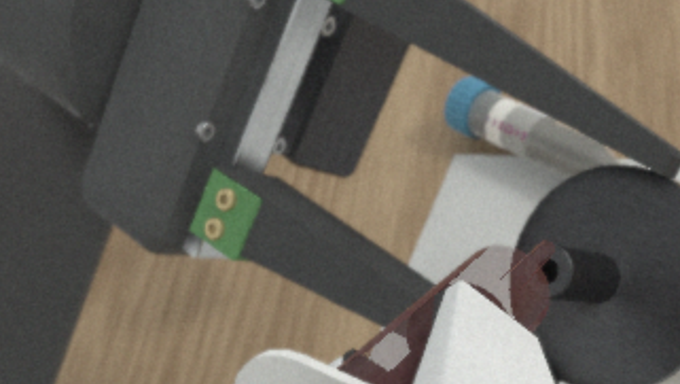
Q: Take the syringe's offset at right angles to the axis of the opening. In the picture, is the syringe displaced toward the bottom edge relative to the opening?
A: No

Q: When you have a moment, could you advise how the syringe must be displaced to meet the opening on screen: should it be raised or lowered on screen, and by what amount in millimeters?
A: Lowered, 4.1 mm

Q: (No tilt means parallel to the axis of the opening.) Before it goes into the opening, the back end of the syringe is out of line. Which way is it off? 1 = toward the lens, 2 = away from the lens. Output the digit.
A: 1

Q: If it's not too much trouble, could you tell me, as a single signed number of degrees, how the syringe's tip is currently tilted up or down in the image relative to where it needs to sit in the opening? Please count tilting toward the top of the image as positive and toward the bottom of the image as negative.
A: +21°

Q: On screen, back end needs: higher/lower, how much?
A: Higher, 21°

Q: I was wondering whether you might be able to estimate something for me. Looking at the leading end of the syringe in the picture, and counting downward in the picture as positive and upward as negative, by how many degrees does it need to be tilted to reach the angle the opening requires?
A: +21°

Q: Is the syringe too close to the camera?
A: Yes.

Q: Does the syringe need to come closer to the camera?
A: No.
